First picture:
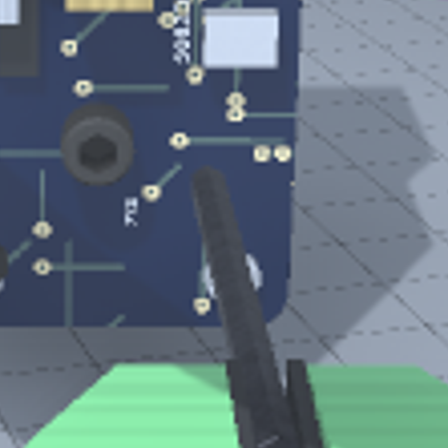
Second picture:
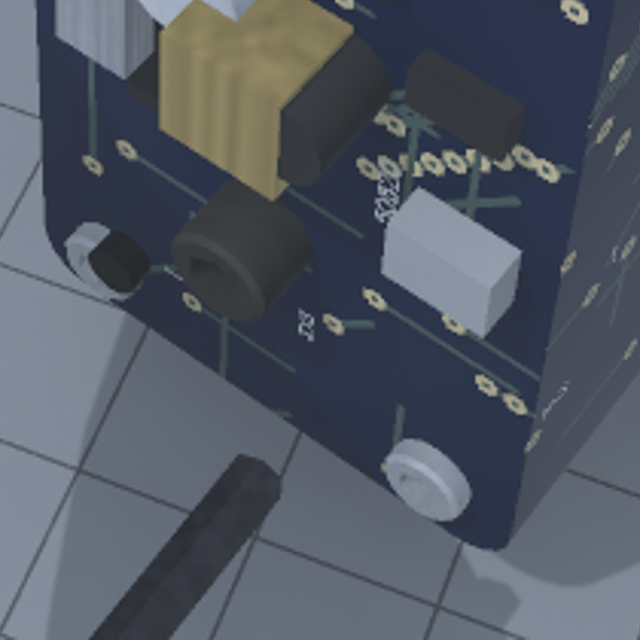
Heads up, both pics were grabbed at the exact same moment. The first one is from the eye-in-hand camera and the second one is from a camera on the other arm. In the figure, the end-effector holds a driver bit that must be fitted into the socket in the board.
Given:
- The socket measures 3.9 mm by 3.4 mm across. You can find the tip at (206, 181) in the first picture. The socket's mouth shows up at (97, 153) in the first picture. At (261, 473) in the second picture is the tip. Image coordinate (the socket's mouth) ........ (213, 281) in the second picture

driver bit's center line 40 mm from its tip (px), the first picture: (257, 379)
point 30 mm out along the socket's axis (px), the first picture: (103, 282)
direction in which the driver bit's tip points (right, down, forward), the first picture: [-0.02, -0.37, 0.93]
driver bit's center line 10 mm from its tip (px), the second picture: (149, 614)
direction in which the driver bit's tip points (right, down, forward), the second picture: [0.59, -0.58, 0.56]
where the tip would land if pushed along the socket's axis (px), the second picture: (349, 369)
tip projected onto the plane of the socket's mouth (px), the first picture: (201, 151)
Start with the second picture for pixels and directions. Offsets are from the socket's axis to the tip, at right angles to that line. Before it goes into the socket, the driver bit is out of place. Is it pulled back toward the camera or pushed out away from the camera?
Pulled back
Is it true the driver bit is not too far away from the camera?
Yes
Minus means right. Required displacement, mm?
9 mm
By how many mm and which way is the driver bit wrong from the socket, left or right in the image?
9 mm right
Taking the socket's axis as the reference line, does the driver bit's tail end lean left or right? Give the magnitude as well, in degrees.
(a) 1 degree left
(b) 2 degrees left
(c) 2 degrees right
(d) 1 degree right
c
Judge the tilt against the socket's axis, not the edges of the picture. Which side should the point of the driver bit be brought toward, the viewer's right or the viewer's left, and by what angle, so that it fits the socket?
The viewer's right, 2°
